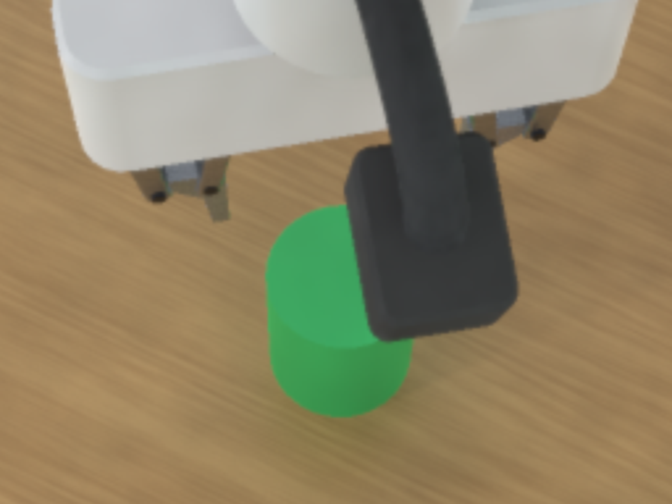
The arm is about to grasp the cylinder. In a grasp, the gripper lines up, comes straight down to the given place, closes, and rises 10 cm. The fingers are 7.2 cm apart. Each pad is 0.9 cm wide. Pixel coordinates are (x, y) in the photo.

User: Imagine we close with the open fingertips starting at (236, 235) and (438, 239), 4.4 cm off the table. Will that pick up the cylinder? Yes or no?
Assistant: No
